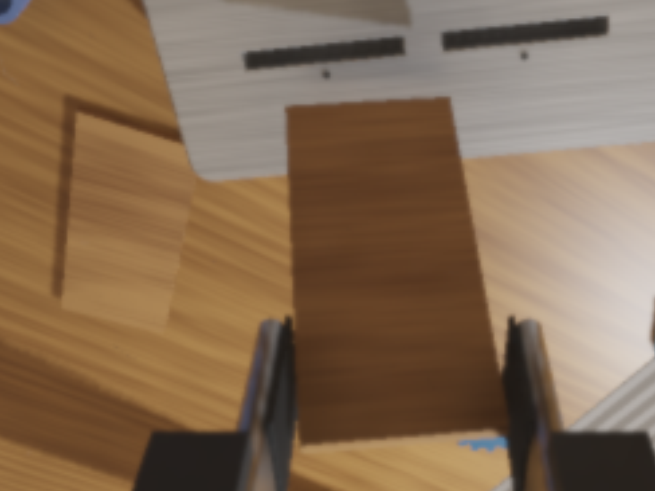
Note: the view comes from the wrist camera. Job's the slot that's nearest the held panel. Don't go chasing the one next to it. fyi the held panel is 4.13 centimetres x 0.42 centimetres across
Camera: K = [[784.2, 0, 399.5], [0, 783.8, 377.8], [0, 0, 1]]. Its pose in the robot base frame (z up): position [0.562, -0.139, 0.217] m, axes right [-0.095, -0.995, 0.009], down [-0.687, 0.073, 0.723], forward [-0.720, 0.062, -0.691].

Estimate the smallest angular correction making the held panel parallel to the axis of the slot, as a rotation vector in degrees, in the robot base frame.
[-4, 21, 0]
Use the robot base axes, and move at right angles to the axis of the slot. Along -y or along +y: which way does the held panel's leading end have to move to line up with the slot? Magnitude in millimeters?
+y, 11 mm
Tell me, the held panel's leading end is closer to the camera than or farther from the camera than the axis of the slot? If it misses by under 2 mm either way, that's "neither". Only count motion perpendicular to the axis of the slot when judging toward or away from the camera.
Farther
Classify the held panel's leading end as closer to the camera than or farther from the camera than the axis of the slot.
Farther
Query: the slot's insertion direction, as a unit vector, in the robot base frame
[-0.10, 0.00, -1.00]
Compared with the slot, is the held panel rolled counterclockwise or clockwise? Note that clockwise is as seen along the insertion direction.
Clockwise
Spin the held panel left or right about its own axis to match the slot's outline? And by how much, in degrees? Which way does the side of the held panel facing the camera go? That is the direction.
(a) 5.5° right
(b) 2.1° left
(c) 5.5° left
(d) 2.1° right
c
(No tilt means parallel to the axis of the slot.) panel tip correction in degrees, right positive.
9.4
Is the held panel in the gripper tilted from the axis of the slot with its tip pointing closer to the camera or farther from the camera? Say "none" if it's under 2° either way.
Closer
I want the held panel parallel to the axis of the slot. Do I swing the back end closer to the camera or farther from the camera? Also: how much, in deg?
Closer, 19.6°
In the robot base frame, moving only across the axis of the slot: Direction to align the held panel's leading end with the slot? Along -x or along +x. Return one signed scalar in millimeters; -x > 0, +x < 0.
-10
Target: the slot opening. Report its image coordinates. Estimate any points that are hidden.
[323, 53]
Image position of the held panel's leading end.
[368, 106]
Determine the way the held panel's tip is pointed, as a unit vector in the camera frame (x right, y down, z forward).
[-0.10, -0.88, 0.47]
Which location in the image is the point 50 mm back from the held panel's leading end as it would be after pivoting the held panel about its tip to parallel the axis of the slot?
[360, 202]
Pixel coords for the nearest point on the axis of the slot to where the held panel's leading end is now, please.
[319, 71]
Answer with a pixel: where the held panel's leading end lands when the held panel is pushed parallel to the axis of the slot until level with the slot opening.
[369, 87]
